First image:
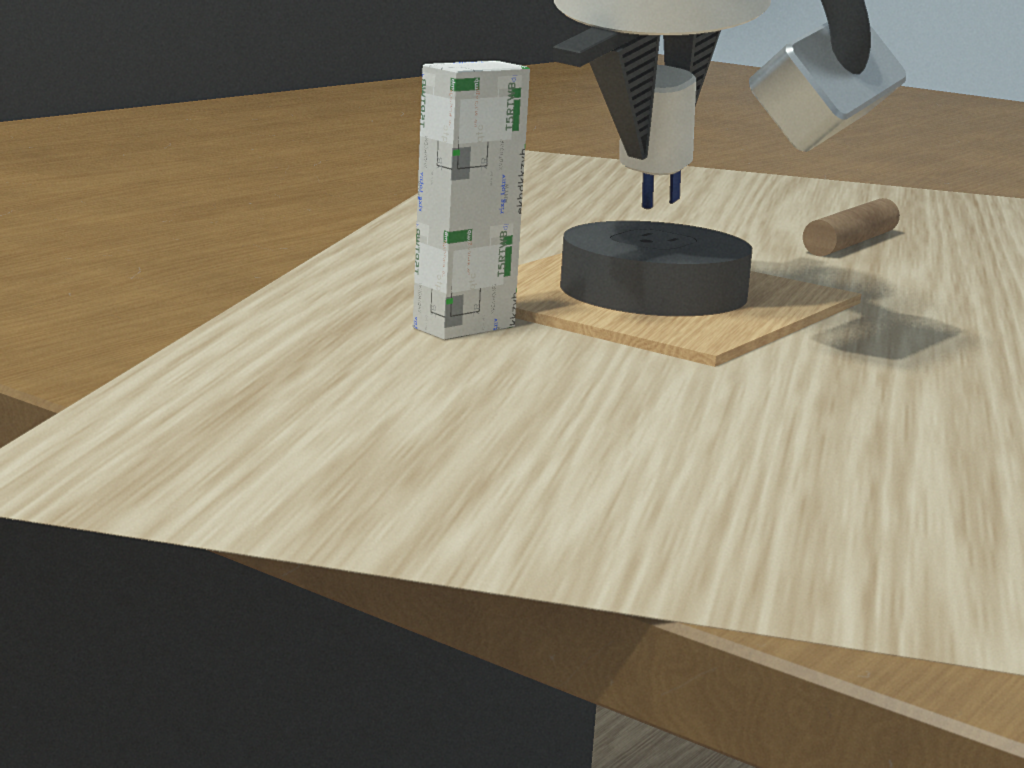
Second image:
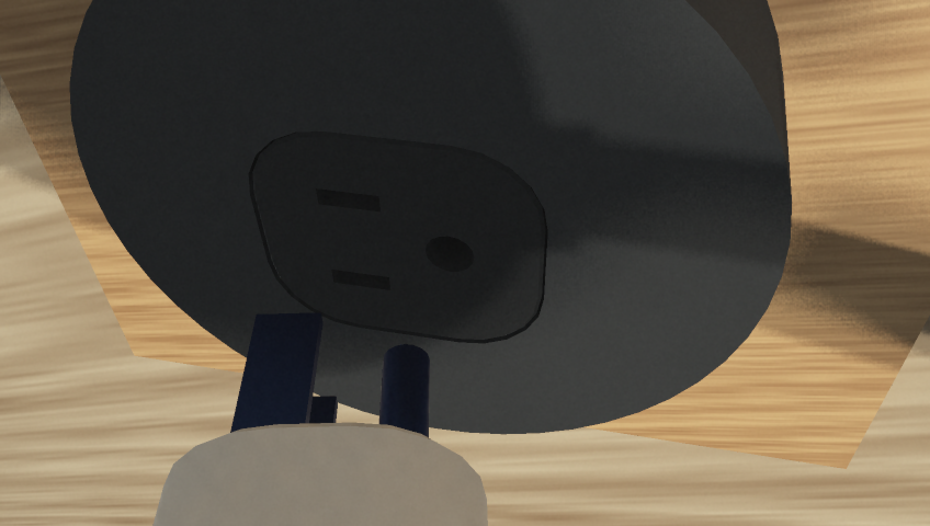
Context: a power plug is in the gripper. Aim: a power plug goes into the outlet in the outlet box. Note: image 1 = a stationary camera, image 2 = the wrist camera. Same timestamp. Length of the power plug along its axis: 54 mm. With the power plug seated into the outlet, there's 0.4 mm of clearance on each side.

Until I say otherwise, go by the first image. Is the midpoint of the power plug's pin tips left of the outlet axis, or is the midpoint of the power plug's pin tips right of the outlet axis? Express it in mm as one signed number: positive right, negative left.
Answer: -0.8
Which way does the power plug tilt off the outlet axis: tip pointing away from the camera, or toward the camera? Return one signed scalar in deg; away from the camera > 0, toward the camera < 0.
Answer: 13
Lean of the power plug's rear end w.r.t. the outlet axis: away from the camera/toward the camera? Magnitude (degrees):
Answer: toward, 13°
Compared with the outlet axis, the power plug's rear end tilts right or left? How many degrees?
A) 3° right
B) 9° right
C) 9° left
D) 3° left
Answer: D
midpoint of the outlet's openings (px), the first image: (653, 239)
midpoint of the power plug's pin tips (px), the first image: (654, 202)
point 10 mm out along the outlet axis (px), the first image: (655, 215)
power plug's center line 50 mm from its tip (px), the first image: (658, 86)
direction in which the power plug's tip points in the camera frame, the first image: [0.02, 0.86, 0.51]
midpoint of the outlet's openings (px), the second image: (398, 247)
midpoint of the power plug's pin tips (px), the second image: (349, 358)
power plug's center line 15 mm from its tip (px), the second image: (336, 482)
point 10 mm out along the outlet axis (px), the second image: (374, 314)
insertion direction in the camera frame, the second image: [0.20, -0.71, 0.67]
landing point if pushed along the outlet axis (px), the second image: (387, 256)
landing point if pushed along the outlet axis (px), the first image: (651, 237)
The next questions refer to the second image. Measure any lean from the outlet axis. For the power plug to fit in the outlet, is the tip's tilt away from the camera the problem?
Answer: Yes
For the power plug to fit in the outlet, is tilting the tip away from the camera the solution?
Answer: No
